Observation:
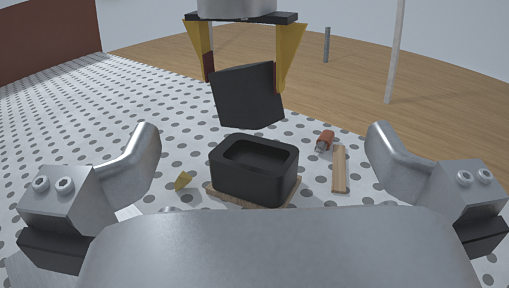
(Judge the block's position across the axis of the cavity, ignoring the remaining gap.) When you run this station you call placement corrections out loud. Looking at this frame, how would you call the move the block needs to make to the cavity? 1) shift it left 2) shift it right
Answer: 2

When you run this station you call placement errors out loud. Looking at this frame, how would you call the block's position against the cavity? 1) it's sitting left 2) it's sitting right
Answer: 1

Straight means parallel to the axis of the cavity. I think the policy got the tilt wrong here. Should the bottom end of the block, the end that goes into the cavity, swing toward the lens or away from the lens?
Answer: away

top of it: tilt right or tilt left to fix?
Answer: right
